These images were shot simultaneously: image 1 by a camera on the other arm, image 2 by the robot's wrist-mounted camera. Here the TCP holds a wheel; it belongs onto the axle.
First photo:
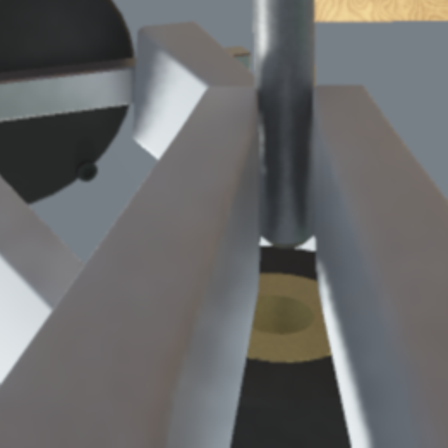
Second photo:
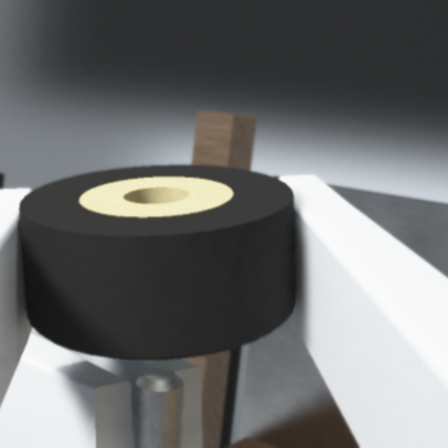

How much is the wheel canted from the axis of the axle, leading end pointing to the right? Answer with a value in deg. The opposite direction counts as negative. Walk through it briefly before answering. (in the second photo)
Leading end at (161, 305)
10 mm back along its center line: (158, 247)
If it were straight, that would be at (162, 246)
The difference has a component of 4.1 px to the left
At about 6.16 px/mm, that's 4.1 / 6.16 = 0.7 mm
Its rear end leans asin(0.7 / 10) = 4° that way, so its leading end points to the right
Answer: 4
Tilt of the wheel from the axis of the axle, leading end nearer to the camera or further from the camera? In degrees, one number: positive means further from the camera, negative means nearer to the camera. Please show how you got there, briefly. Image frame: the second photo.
If it were straight, the wheel would be seen about 72° from end-on
It's seen about 69° from end-on
Its rear end leans 72 - 69 = 3° nearer to the camera, so its leading end points further from the camera
Answer: 3
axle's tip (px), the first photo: (287, 239)
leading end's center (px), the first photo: (276, 314)
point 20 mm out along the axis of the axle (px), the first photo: (289, 367)
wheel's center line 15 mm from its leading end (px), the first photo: (269, 404)
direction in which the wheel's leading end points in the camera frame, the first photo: [0.08, -0.95, -0.31]
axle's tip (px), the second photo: (159, 374)
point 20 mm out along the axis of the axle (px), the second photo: (162, 259)
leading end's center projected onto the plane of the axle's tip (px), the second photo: (159, 381)
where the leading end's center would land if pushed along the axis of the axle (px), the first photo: (275, 231)
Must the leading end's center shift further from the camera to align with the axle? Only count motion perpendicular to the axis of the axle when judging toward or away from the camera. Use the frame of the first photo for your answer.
no
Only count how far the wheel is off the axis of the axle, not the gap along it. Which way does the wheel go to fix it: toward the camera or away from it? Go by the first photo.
Toward the camera, 2.7 mm.
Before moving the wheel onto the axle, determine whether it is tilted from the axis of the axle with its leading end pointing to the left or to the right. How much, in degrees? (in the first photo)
right, 5 degrees
